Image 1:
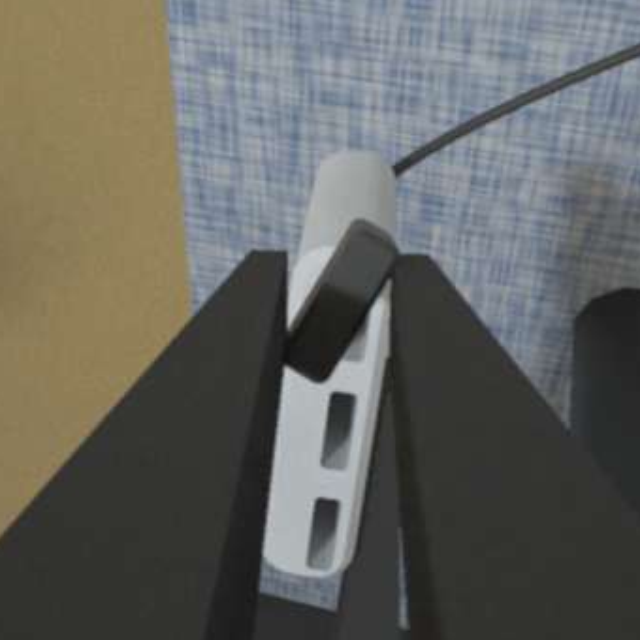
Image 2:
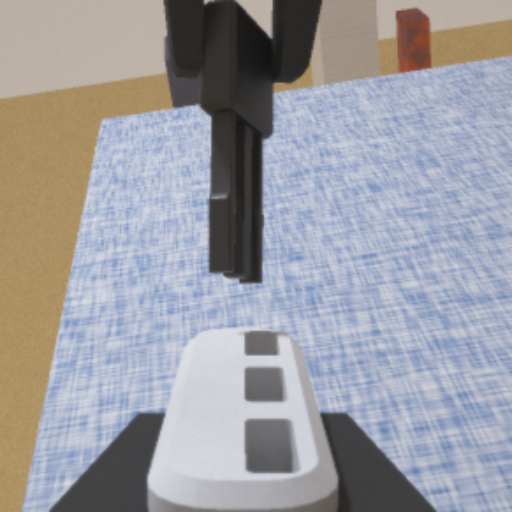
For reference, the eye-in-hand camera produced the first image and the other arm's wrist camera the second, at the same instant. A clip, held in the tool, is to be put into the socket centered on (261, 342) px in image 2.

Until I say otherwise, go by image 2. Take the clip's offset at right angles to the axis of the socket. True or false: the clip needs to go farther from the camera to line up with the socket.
False
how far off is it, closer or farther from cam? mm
farther, 15.6 mm
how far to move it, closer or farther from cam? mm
closer, 15.6 mm
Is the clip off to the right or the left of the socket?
It's off to the left.
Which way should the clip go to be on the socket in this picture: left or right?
right
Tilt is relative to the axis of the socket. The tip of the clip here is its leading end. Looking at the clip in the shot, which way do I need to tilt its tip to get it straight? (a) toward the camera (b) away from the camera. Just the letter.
b
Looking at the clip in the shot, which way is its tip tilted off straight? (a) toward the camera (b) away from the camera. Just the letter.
a
